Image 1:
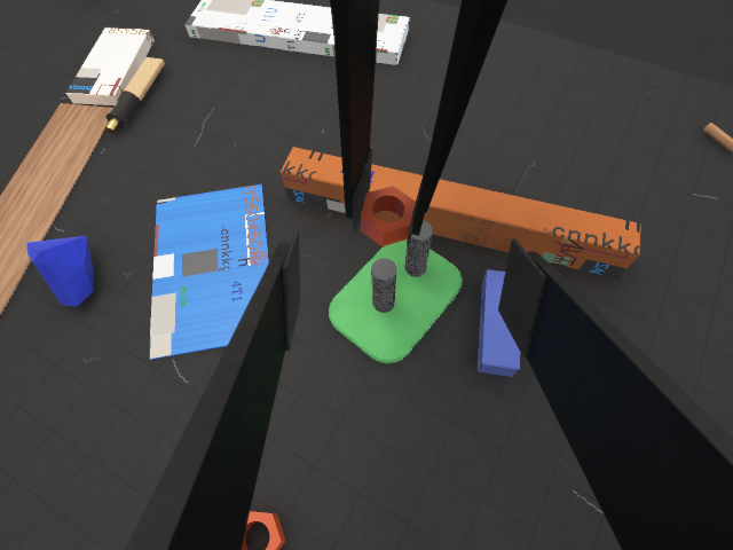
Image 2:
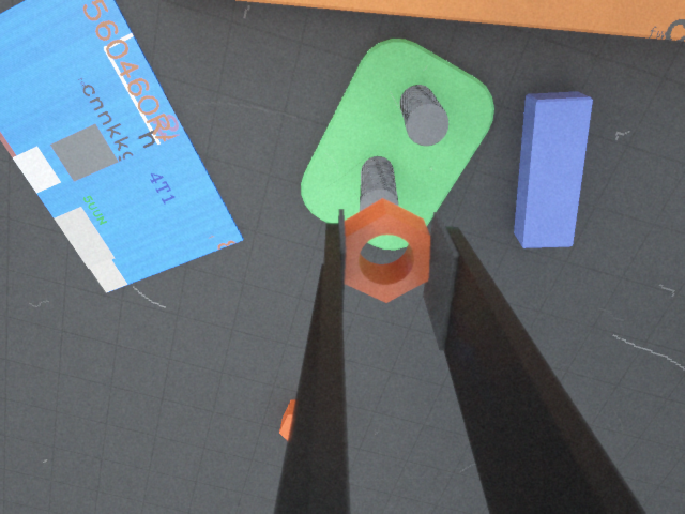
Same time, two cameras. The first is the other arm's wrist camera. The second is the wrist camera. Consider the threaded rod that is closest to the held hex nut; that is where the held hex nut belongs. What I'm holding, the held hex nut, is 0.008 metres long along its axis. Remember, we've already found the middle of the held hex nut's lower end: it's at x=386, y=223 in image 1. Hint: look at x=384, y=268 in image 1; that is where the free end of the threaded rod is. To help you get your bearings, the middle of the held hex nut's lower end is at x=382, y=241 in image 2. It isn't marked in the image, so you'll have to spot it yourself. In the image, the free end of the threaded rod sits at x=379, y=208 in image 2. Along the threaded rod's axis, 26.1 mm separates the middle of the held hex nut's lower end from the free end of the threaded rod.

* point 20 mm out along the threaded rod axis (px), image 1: x=384, y=240
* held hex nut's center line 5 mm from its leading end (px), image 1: x=387, y=215
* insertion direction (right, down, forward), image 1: [0.03, 0.48, 0.88]
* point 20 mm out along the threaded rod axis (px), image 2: x=380, y=240
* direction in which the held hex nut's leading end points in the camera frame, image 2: [-0.02, -0.44, 0.90]
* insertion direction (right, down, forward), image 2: [0.05, -0.43, 0.90]
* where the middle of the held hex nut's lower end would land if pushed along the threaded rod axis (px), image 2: x=380, y=197
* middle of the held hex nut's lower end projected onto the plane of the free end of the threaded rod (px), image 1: x=386, y=262
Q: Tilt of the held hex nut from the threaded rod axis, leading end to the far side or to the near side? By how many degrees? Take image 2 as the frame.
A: 1.1 degrees to the near side
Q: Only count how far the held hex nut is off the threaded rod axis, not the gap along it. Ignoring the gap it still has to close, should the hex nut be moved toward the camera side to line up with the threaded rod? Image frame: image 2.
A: No
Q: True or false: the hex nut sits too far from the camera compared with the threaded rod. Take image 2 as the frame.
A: False
